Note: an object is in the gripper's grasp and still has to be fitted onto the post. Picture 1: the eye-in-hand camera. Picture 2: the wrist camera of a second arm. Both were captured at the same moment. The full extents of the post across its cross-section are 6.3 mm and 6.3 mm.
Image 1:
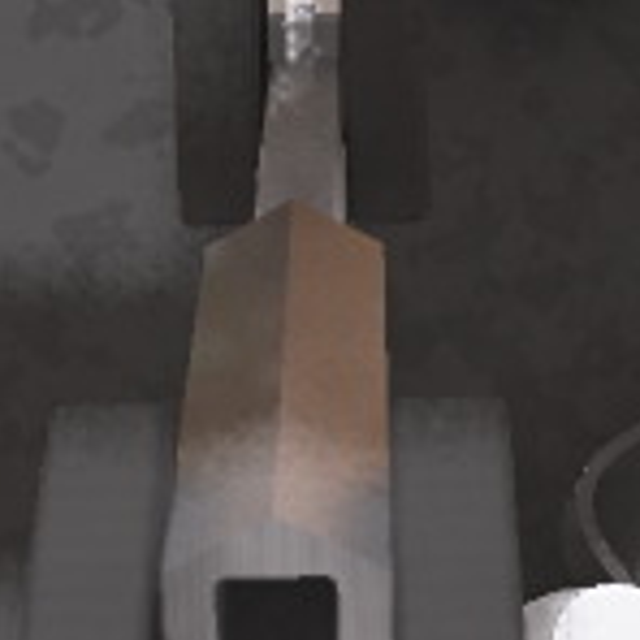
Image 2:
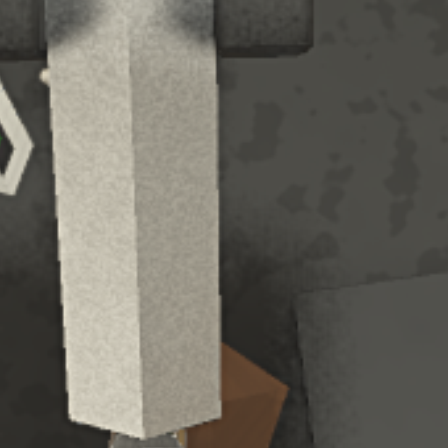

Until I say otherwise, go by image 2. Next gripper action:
It's lined up and straight, so push it straight on.
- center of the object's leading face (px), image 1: (296, 289)
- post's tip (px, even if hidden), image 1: (296, 278)
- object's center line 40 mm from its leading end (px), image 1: (278, 608)
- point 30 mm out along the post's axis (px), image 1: (285, 496)
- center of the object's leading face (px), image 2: (146, 401)
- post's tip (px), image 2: (147, 421)
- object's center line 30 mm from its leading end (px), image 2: (134, 51)
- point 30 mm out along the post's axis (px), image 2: (135, 76)
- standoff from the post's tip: 1.9 mm
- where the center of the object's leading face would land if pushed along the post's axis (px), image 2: (147, 421)
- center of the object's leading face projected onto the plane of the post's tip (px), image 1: (296, 278)
